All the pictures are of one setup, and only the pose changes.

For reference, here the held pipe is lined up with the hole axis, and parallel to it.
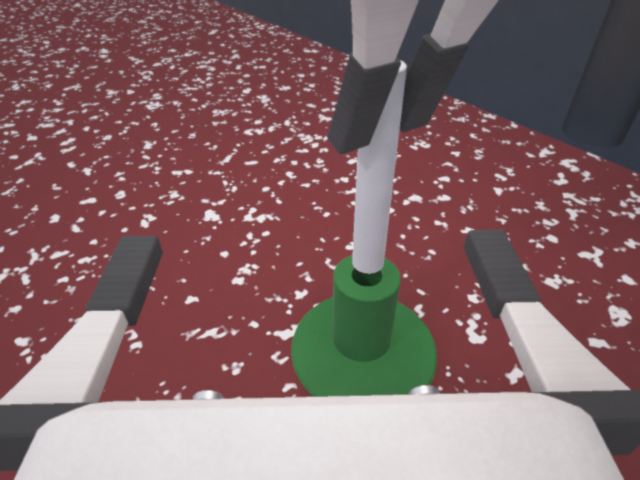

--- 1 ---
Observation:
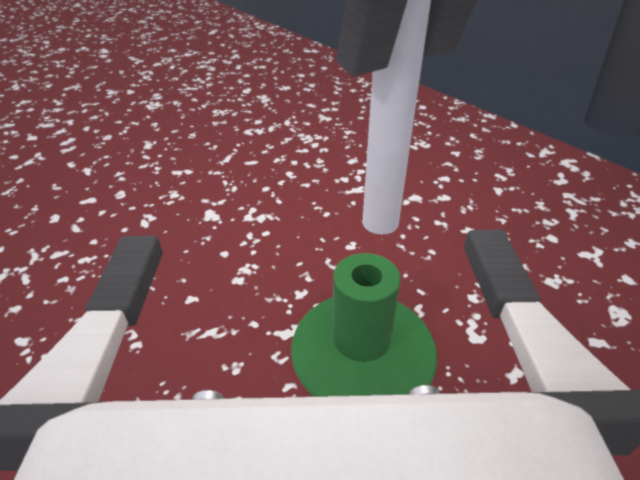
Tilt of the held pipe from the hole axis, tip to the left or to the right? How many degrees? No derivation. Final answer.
0°
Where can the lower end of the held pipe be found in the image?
(380, 222)
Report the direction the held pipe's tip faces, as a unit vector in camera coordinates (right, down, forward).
[0.02, 0.73, 0.68]

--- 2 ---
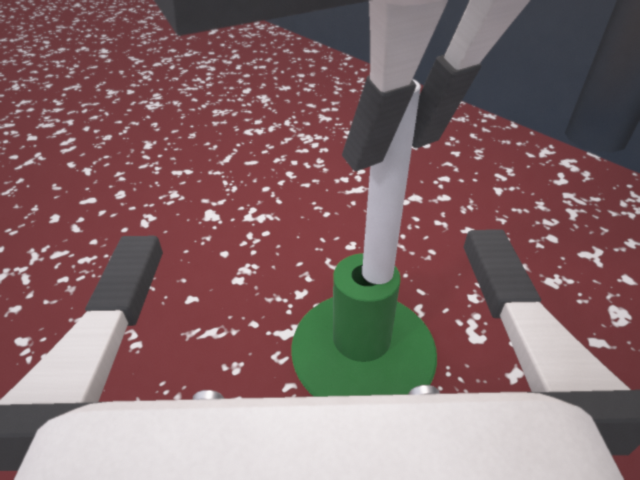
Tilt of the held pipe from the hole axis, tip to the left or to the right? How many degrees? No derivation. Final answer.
0°
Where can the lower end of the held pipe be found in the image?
(377, 272)
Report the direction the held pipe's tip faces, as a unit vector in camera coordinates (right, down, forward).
[0.01, 0.75, 0.66]

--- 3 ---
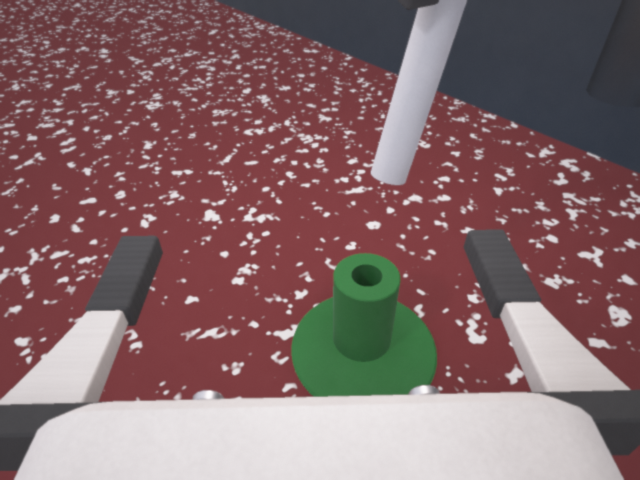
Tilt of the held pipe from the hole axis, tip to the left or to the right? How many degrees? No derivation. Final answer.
left, 11°
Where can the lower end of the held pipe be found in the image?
(388, 176)
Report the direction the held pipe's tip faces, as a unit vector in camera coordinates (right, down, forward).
[-0.20, 0.83, 0.51]

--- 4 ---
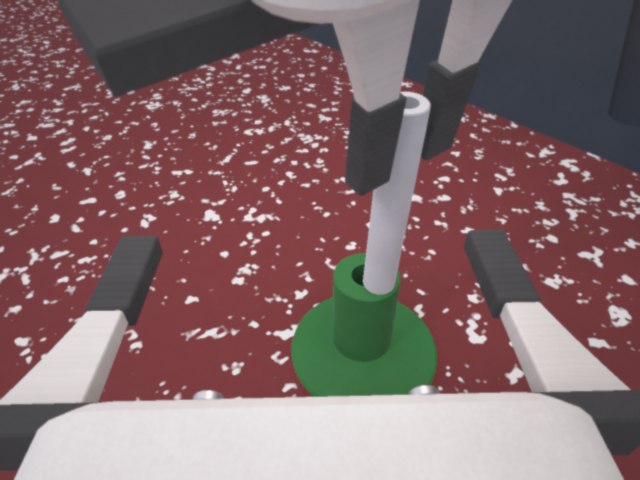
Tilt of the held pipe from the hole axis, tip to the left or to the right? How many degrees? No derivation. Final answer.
left, 2°
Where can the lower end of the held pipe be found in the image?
(378, 281)
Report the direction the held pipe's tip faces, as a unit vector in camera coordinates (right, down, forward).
[0.00, 0.69, 0.72]

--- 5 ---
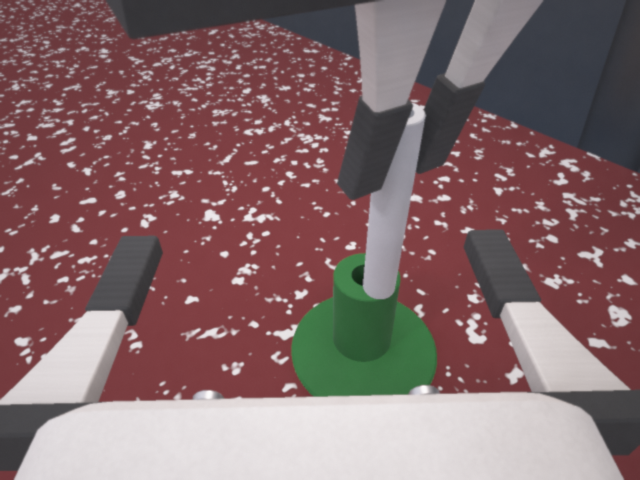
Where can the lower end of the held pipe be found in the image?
(378, 286)
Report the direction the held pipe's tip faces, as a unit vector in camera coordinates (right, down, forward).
[0.02, 0.68, 0.74]
